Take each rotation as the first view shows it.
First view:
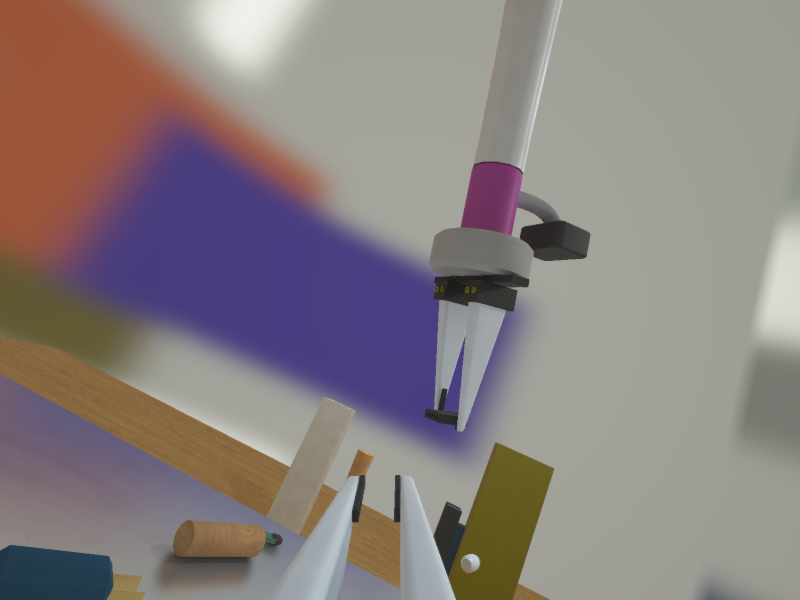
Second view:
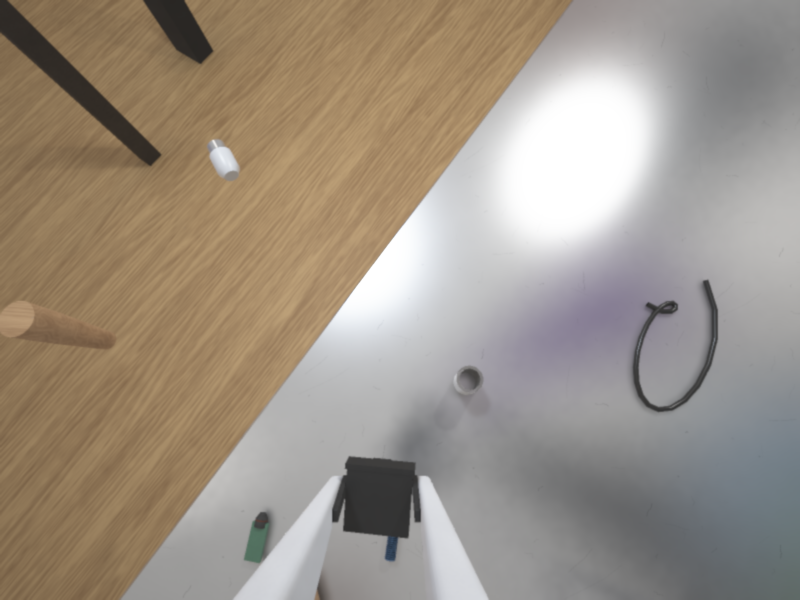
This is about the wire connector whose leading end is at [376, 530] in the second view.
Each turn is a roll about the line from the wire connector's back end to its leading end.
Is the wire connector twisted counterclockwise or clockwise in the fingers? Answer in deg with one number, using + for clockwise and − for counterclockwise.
-5
